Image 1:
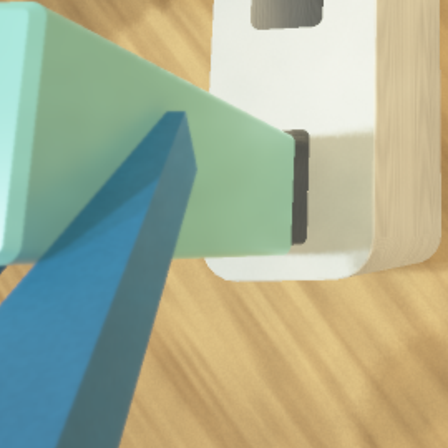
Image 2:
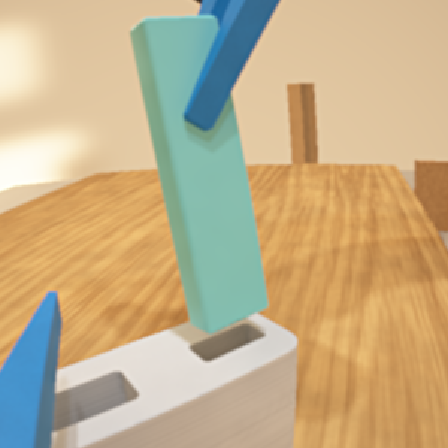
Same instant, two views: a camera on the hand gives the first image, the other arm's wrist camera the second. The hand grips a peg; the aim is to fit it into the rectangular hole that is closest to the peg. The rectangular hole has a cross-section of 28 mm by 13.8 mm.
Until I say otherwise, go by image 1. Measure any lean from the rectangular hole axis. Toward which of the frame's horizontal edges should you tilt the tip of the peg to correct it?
Toward the top edge

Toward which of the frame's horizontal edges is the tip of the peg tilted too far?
Toward the bottom edge

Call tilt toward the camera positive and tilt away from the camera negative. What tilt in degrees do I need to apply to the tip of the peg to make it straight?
+7°

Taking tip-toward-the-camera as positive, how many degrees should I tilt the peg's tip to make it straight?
7 degrees

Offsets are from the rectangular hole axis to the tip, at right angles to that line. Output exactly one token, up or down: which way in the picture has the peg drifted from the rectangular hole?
down
